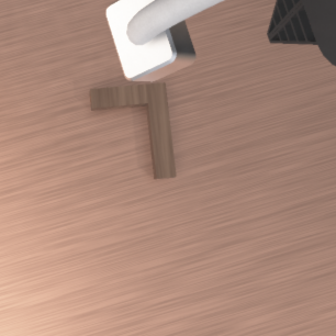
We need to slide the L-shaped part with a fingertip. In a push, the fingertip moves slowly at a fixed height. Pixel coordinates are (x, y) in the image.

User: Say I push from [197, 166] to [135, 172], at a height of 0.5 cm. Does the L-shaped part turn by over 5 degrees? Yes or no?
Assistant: Yes
